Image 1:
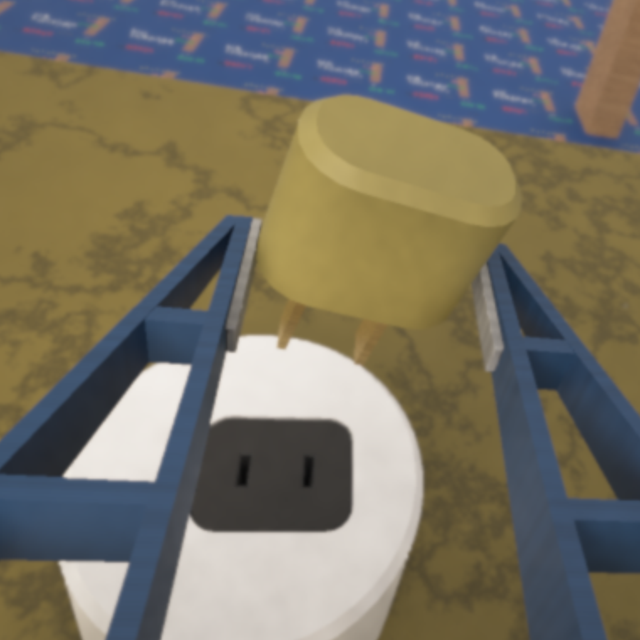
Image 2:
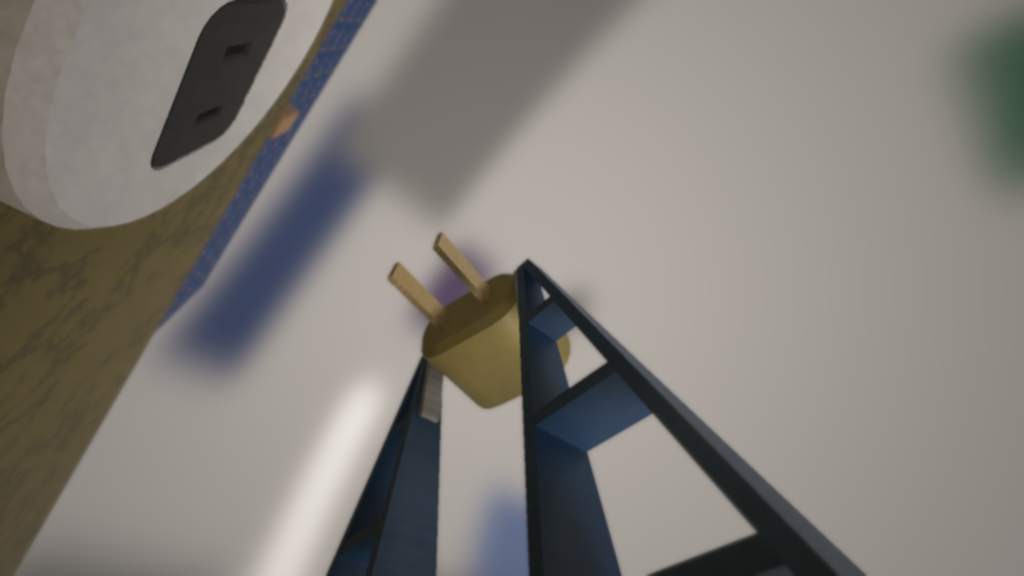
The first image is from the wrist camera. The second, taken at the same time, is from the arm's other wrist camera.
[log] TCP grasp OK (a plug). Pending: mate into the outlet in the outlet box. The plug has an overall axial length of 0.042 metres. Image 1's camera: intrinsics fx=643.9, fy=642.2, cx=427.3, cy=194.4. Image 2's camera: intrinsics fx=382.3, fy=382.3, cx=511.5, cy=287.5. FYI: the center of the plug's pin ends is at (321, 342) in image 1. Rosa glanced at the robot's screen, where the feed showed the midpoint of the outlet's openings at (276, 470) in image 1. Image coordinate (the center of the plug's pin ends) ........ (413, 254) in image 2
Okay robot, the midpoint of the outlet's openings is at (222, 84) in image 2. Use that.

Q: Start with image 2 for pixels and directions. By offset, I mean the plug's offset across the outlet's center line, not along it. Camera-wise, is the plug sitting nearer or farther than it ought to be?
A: farther
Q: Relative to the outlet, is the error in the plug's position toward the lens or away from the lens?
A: Away from the lens
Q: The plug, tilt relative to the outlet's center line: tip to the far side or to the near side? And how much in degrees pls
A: 1 degree to the near side
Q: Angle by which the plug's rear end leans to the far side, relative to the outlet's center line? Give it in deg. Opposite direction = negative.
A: 1
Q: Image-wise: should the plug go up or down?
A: Up
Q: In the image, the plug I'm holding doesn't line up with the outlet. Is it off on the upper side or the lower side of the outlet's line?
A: lower
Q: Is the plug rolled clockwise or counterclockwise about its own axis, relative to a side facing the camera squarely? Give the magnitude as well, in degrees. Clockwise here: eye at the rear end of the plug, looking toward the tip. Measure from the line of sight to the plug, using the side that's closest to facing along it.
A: 28 degrees counterclockwise
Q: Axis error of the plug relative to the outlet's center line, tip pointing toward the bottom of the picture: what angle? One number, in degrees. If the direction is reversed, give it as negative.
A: -13
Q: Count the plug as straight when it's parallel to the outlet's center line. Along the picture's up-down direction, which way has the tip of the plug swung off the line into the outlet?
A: Upward
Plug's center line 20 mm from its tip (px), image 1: (361, 263)
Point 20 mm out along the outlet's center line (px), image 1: (282, 409)
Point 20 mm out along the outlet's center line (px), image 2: (335, 165)
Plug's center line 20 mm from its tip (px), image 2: (471, 316)
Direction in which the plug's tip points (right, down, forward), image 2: [-0.57, -0.69, -0.44]
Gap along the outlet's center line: 41.5 mm
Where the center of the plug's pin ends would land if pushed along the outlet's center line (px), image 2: (203, 113)
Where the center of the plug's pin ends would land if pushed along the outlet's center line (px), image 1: (302, 481)
